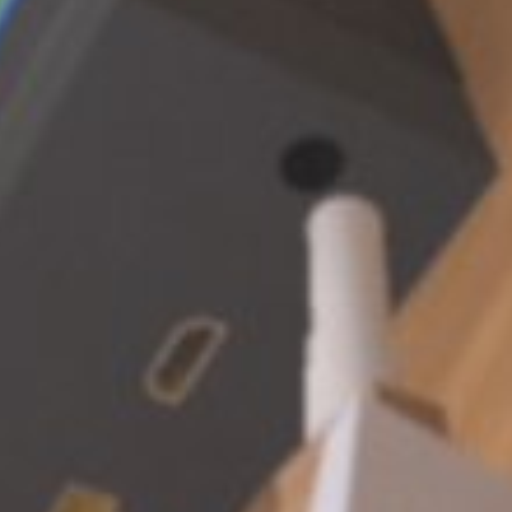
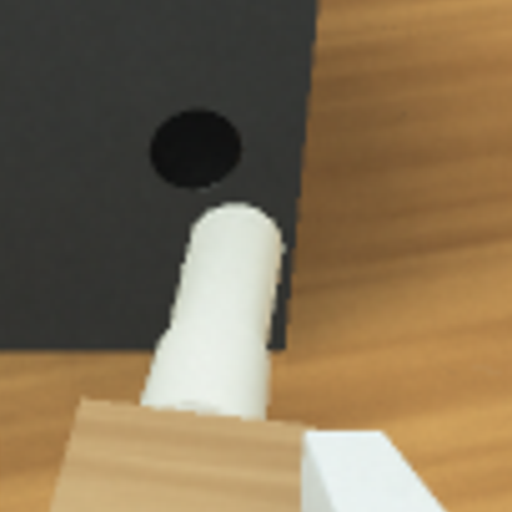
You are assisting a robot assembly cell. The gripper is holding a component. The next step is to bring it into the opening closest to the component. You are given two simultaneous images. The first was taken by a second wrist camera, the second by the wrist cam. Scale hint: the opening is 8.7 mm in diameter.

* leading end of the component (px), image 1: [345, 221]
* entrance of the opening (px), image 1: [313, 165]
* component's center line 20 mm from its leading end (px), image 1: [353, 351]
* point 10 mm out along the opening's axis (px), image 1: [323, 209]
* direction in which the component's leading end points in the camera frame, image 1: [-0.15, -0.62, 0.77]
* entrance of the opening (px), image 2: [195, 150]
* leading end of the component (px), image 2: [236, 243]
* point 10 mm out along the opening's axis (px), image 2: [203, 205]
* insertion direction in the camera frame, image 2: [0.00, -0.60, 0.80]
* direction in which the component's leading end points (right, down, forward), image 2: [0.19, -0.58, 0.79]
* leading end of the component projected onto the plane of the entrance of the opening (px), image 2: [222, 156]
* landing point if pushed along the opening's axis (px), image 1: [327, 152]

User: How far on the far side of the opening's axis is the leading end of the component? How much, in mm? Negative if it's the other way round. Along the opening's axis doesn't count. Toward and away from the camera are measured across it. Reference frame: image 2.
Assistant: 1

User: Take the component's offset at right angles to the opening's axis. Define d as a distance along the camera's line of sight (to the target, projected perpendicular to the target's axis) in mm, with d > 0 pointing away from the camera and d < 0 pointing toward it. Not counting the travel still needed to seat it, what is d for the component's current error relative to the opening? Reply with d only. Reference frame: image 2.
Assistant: 1

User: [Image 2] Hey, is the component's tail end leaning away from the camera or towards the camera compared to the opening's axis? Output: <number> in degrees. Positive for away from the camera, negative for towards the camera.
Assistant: -3

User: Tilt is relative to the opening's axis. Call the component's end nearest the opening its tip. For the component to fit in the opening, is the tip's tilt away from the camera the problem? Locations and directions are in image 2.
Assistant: Yes

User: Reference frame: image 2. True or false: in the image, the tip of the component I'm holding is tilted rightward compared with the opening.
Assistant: True

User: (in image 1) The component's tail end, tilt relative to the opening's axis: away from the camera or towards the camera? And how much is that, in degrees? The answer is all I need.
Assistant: away, 8 degrees

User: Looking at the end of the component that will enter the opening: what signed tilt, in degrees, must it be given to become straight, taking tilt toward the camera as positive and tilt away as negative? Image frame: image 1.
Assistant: -8°
